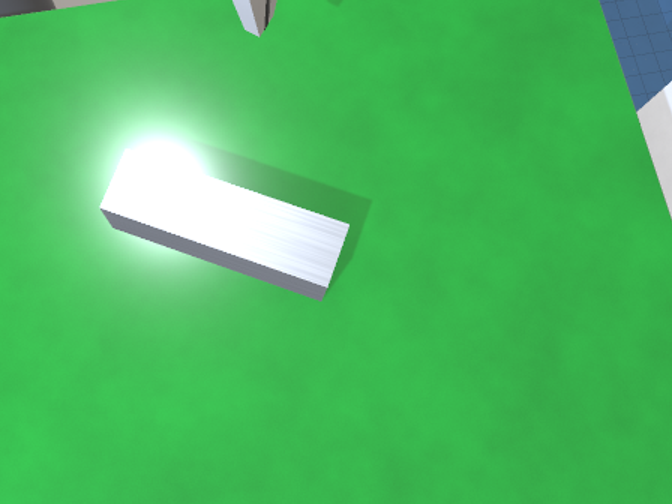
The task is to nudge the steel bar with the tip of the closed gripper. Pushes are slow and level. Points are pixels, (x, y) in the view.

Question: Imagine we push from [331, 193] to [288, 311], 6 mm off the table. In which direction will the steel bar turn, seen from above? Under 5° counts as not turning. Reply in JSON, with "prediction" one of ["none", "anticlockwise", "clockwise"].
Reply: {"prediction": "clockwise"}
